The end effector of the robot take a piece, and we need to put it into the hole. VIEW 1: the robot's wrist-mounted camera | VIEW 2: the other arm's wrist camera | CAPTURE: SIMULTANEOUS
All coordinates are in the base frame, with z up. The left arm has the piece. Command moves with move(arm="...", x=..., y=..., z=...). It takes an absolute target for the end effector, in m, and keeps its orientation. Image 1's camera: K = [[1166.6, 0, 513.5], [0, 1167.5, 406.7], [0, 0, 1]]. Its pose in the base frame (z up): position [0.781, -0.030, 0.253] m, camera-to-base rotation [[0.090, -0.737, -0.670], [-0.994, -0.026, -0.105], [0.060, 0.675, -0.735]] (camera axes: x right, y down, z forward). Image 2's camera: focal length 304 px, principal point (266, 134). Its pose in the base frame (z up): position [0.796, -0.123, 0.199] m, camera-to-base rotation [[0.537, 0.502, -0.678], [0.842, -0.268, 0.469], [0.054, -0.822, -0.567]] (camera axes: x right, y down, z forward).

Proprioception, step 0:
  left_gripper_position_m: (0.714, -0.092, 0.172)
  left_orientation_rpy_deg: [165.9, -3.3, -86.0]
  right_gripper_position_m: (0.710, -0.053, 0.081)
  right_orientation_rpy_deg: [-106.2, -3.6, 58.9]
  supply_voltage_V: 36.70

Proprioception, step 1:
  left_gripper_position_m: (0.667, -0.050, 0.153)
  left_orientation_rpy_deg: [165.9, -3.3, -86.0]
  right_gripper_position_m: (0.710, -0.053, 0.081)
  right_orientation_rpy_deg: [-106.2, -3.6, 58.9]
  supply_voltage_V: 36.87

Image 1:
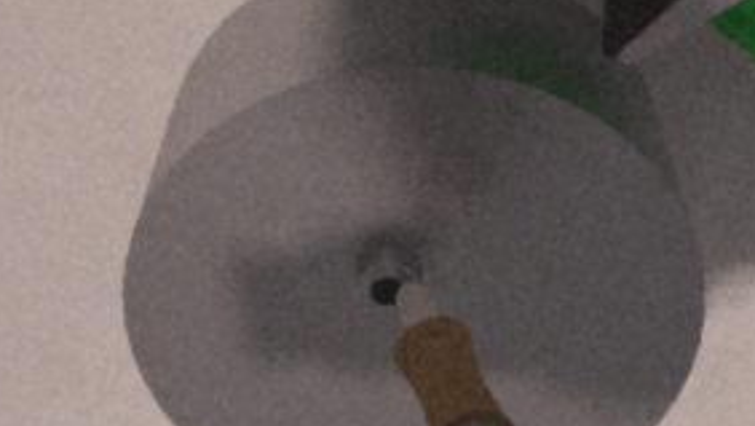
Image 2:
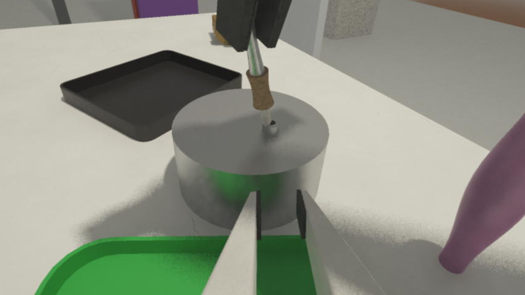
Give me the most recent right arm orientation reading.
[-106.2, -3.6, 58.9]
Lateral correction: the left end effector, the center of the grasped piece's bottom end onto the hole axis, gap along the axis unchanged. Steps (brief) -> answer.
Now at (0.667, -0.050, 0.153)
Move by (-0.001, 0.003, 0.000)
x: 0.667 - 0.001 = 0.666
y: -0.050 + 0.003 = -0.047
z: 0.153 + 0.000 = 0.153
Final answer: move(arm="left", x=0.666, y=-0.047, z=0.153)
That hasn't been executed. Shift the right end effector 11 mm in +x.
move(arm="right", x=0.721, y=-0.053, z=0.081)
